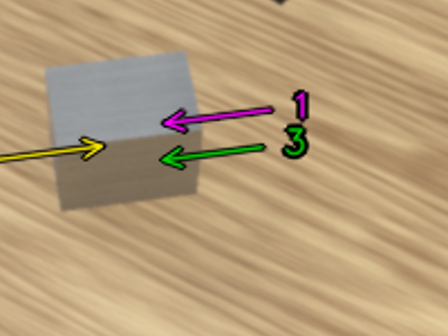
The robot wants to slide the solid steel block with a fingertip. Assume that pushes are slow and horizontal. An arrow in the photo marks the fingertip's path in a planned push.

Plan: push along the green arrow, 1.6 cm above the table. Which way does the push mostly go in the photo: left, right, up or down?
left

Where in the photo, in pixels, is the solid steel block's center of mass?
[122, 132]

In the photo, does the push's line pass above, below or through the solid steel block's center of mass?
Below it

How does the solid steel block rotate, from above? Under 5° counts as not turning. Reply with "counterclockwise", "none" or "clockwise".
clockwise
